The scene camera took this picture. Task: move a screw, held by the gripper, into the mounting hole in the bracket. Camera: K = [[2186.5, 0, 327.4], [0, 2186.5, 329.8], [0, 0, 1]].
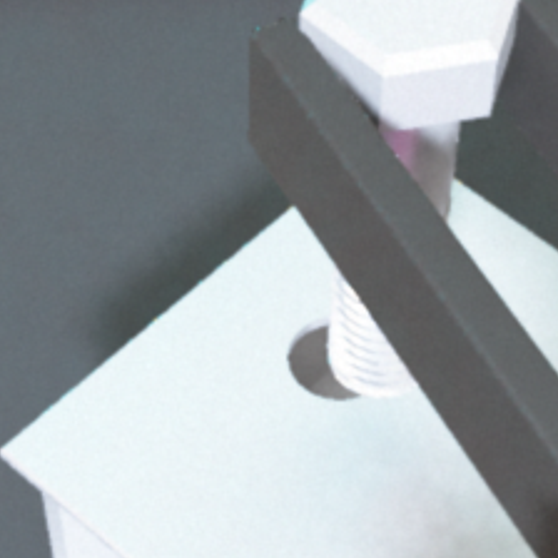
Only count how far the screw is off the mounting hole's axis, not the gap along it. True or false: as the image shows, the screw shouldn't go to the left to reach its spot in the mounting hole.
False

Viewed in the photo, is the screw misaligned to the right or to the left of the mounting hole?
Right

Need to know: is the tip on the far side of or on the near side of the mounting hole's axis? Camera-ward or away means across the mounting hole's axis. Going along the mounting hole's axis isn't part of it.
Near side

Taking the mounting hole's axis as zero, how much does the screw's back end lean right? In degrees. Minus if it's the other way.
1

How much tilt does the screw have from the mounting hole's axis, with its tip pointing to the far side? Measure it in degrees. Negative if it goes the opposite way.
-2
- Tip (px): (379, 357)
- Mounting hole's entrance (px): (338, 357)
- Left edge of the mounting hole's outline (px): (286, 355)
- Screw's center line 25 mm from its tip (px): (392, 214)
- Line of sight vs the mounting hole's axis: 35 degrees
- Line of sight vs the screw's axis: 37 degrees
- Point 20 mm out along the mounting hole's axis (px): (342, 255)
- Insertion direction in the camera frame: [-0.01, 0.58, 0.81]
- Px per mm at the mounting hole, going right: 8.4
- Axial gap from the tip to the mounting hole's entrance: 9.9 mm
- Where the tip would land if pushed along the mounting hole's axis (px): (376, 405)
